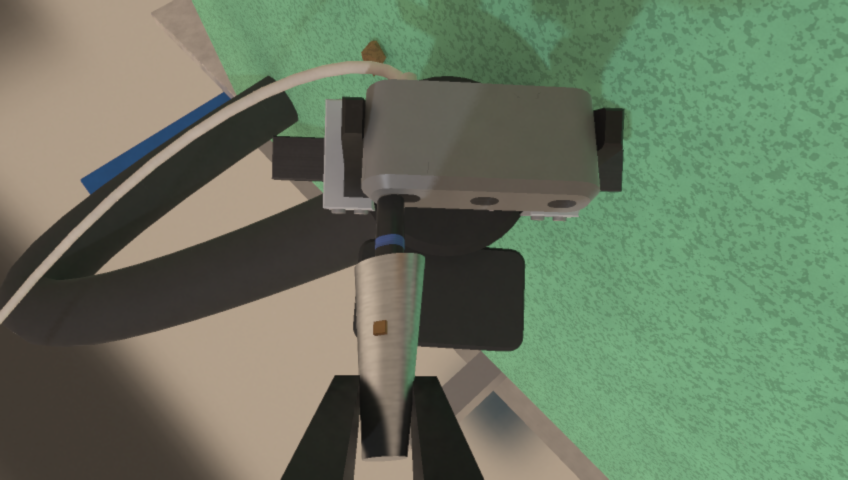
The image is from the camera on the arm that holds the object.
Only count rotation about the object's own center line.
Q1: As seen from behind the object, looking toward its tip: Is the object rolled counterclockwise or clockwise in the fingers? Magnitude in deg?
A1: 24° counterclockwise
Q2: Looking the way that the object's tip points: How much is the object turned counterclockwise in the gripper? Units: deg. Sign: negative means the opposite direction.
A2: 24
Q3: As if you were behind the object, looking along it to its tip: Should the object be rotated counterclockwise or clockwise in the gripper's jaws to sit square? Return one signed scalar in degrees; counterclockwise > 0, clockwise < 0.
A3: -24
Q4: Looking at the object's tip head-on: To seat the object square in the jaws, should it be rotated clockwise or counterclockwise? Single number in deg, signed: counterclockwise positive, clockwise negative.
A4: 24
